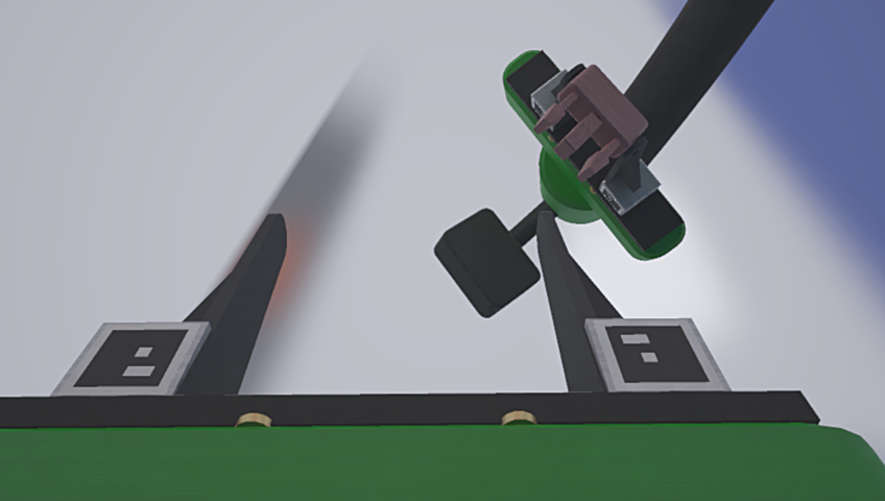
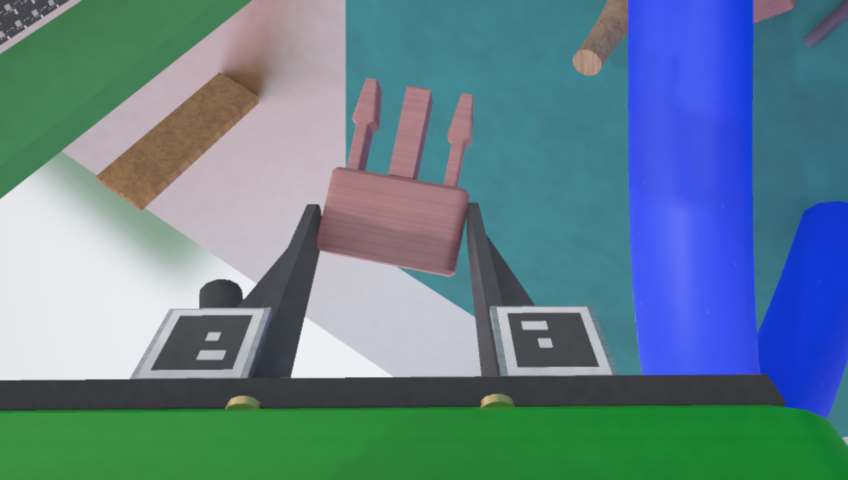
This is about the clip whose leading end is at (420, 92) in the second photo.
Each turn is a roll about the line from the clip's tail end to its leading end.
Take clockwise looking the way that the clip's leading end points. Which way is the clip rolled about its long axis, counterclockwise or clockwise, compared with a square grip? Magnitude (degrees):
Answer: counterclockwise, 5°

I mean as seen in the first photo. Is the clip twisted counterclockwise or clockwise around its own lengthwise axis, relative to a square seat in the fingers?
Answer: clockwise

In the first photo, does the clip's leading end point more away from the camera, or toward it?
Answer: toward
